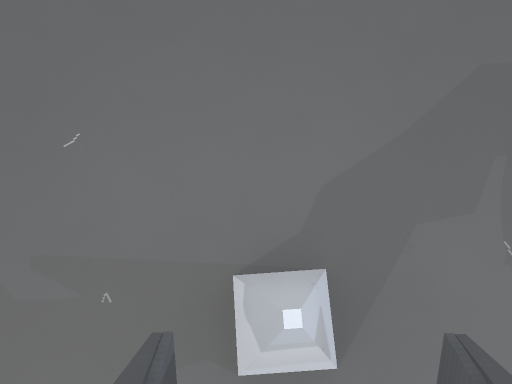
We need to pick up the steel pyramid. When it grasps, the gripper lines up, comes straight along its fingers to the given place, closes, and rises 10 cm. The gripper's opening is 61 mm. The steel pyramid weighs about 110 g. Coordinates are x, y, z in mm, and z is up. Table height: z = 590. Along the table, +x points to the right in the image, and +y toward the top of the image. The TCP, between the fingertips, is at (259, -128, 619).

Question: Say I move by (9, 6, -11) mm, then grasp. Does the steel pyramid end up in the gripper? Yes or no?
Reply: Yes
